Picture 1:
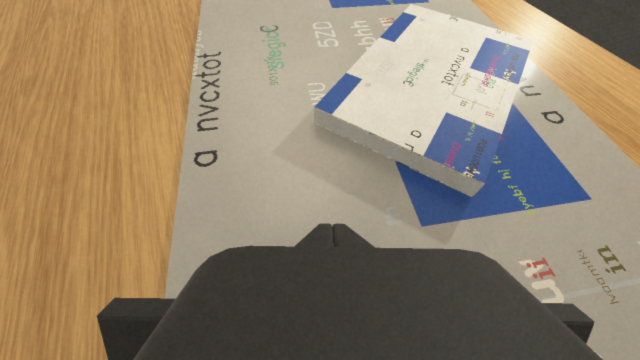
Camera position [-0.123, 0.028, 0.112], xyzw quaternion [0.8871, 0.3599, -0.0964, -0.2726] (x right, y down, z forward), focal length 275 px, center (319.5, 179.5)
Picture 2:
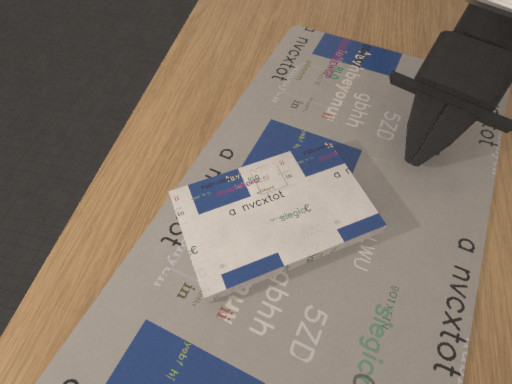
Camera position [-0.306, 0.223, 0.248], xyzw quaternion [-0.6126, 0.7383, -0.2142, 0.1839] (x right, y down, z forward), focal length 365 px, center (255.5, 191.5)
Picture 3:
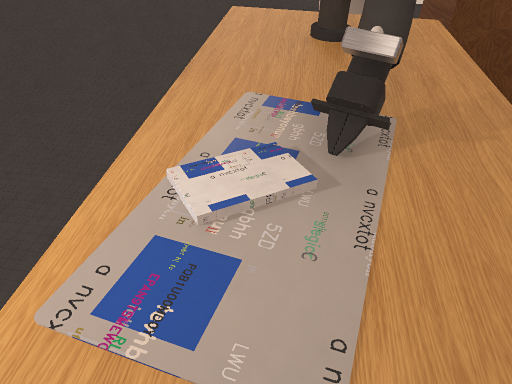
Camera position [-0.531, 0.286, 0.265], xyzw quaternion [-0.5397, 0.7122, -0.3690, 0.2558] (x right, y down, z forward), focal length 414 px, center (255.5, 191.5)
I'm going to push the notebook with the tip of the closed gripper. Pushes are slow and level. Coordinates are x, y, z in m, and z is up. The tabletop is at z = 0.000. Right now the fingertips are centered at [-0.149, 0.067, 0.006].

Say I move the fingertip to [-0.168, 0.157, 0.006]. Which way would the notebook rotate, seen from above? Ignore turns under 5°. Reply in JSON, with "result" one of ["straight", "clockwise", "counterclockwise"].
{"result": "straight"}

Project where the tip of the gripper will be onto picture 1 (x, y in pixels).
[414, 103]

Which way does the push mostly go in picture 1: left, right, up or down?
up

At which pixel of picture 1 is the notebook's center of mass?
[434, 77]

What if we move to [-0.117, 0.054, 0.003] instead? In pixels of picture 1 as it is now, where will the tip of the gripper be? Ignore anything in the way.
[374, 315]
